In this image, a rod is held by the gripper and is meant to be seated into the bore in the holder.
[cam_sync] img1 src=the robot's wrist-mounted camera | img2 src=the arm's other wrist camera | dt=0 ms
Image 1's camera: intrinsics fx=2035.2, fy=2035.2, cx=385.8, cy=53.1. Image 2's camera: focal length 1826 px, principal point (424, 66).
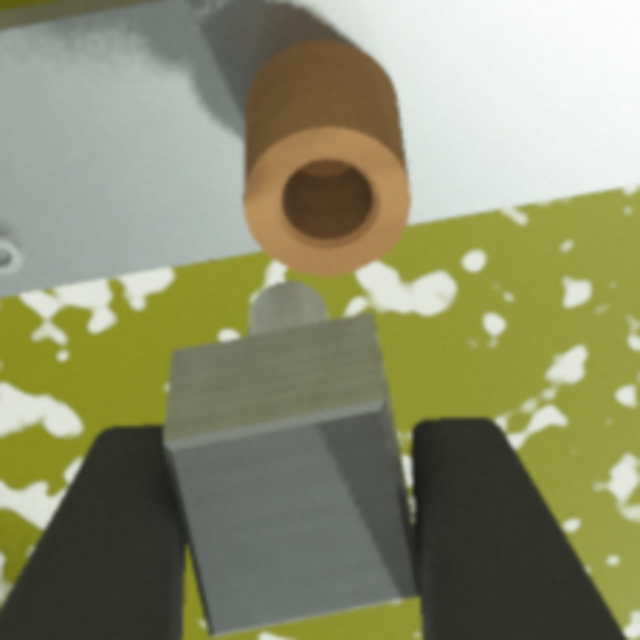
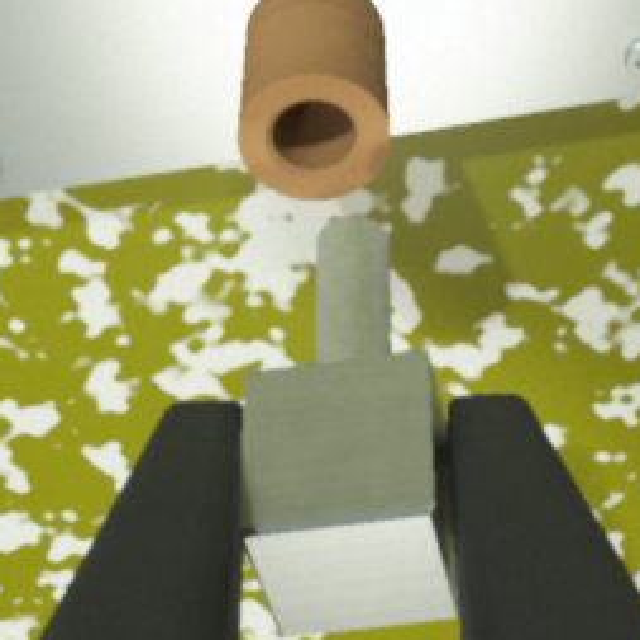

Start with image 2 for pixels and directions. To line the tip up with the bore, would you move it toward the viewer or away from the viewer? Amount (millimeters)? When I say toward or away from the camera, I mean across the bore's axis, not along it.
1.3 mm away
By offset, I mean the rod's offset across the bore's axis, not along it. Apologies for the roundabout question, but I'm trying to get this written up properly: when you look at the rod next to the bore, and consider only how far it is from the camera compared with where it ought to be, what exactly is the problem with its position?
It's too close to the camera
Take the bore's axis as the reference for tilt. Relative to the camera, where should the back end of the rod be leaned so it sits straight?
Toward the camera
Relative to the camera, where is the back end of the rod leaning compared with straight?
Away from the camera
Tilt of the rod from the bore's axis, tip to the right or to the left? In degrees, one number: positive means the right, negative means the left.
0
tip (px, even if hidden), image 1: (288, 315)
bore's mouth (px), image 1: (327, 202)
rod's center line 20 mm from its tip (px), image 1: (292, 418)
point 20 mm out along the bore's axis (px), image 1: (333, 316)
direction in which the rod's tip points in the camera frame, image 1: [-0.06, -0.27, 0.96]
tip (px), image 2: (352, 236)
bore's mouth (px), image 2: (314, 139)
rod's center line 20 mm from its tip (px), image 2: (353, 410)
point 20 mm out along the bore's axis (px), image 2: (312, 264)
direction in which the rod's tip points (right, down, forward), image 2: [-0.03, -0.66, 0.75]
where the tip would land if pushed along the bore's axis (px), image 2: (351, 128)
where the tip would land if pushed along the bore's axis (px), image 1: (286, 215)
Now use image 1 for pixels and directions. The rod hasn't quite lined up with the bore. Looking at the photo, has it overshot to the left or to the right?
It has overshot to the left.
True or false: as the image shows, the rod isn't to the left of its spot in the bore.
False
